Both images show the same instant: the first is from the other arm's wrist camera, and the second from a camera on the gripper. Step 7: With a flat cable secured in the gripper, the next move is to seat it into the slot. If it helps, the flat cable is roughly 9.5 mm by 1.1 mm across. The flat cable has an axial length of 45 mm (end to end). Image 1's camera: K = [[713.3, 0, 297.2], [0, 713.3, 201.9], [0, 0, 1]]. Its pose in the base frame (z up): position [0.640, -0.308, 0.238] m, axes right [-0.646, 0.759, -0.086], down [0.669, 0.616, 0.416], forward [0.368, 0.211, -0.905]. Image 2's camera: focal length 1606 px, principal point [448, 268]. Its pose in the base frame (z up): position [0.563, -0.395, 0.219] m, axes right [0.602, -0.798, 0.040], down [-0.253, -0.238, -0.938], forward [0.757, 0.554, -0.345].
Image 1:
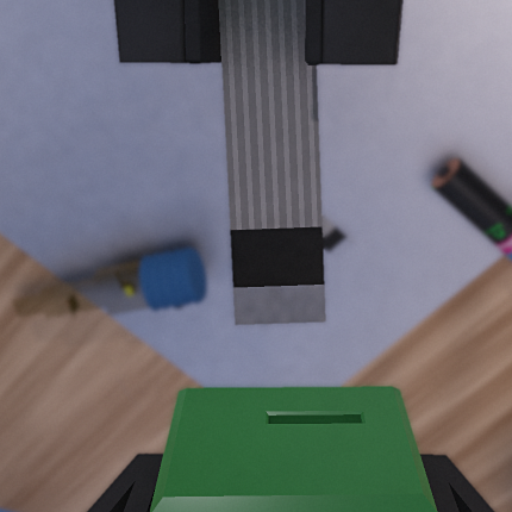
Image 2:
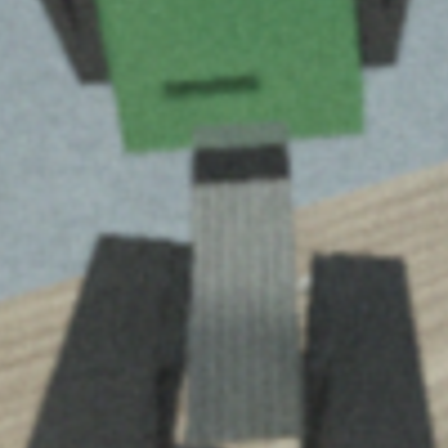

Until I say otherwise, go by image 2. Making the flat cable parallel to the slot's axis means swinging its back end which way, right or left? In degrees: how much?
Left, 6°

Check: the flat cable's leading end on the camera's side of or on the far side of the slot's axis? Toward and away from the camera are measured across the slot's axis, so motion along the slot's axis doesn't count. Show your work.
Image 2: tip at [240, 128], slot at [211, 88]
Image 1: tip at [280, 322], slot at [315, 417]
Let g be the gap along the axis, d the offset away from image 2's camera, and s the offset to the right in image 2
s ≈ 3.7 mm
In image 2 it looks 3.2 mm out along the axis: 0.37 g + 0.93 d - 0.03 s = 3.2
In image 1 it looks 9.4 mm out along the axis: 0.83 g + 0.54 d + 0.13 s = 9.4
Solving: g = 11.4 mm, d = -1.0 mm
Answer: Camera's side

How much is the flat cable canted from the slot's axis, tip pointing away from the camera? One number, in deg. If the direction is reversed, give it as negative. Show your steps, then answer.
Tip at [240, 128]
30 mm back along its center line: [243, 320]
If it were straight, that would be at [219, 266]
The difference has a component of 52.2 px away from the camera
At about 10.31 px/mm, that's 52.2 / 10.31 = 5.1 mm
Its back end leans asin(5.1 / 30) = 10° that way, so its tip points towards the camera
Answer: -10

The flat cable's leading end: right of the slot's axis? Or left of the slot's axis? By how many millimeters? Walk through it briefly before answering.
Tip at [240, 128], slot at [211, 88]
Gap along the axis ≈ 11.4 mm
Pushed straight in, it lands at [246, 86]
Its miss has a component of 35.0 px right
Scale that way ≈ 9.48 px/mm
Offset = 35.0 / 9.48 = 3.7 mm
Answer: Right, 3.7 mm

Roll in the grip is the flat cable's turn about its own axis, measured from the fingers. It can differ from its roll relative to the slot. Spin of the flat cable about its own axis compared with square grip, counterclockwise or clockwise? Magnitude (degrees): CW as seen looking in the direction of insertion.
Counterclockwise, 8°

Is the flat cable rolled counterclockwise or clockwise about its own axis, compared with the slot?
Clockwise

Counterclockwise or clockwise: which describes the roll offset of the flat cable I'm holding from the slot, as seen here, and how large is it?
Clockwise, 2°.
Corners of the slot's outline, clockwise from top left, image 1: [268, 412], [360, 412], [362, 421], [268, 422]
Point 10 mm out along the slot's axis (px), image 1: [316, 335]
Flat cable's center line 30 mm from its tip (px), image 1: [267, 30]
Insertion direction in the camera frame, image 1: [-0.01, 0.95, 0.30]
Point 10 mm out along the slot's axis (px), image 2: [203, 124]
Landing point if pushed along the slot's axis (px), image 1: [280, 416]
